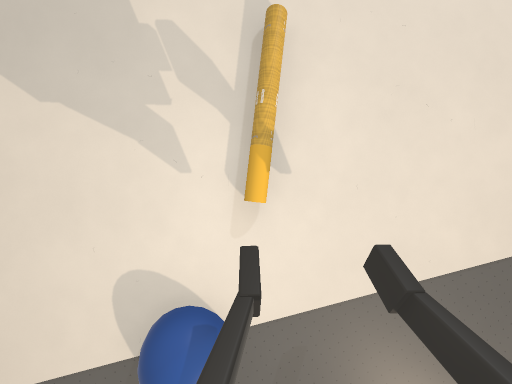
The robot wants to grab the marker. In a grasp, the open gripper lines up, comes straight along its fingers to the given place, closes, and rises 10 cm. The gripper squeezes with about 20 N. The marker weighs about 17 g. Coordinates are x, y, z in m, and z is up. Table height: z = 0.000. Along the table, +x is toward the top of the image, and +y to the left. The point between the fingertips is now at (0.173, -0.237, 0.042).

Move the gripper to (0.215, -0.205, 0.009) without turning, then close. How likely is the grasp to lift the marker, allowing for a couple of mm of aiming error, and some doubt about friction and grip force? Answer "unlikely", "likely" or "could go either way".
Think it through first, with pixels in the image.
Open fingertips: (211, 184) and (298, 185)
Their height above the table: 0.009 m
Way in: clear.
The fingers overlap it by 0.013 m from their tips.
Width at the pads: 0.016 m
Once gripped, the pads press on it about 10° from head-on.
Weight: about 17 g
Center of mass: (265, 107)
The pads can hold that.
Answer: likely
